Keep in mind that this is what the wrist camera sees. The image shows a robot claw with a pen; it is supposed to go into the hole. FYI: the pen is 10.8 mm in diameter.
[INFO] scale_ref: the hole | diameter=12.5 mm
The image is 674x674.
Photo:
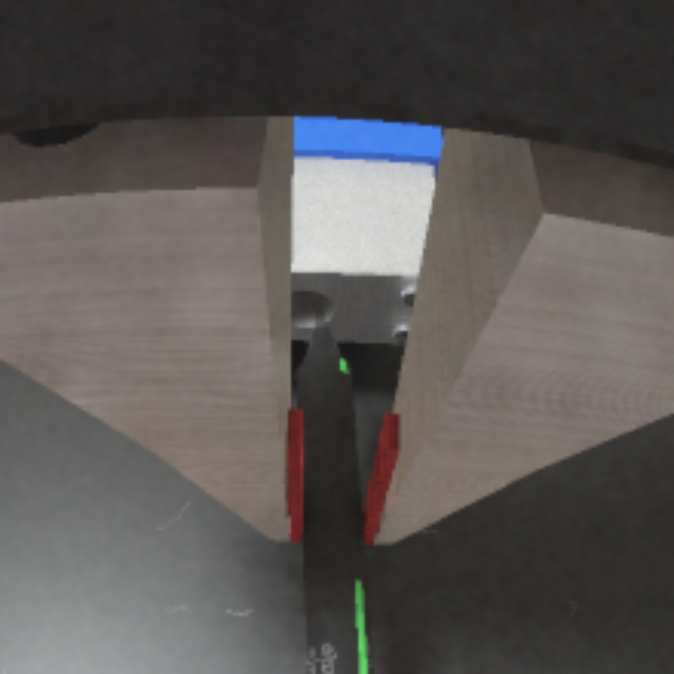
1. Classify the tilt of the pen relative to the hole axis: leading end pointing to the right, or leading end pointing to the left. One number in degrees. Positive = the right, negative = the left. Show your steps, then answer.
Leading end at (321, 318)
50 mm back along its center line: (333, 548)
If it were straight, that would be at (317, 547)
The difference has a component of 16.6 px to the right
At about 5.74 px/mm, that's 16.6 / 5.74 = 2.9 mm
Its rear end leans asin(2.9 / 50) = 3° that way, so its leading end points to the left
=> -3
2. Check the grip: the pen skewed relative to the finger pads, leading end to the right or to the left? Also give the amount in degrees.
left, 4°
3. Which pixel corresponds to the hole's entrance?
(304, 309)
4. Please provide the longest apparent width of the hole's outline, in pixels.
60 px
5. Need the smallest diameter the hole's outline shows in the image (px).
37 px
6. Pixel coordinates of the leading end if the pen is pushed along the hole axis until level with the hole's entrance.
(321, 309)
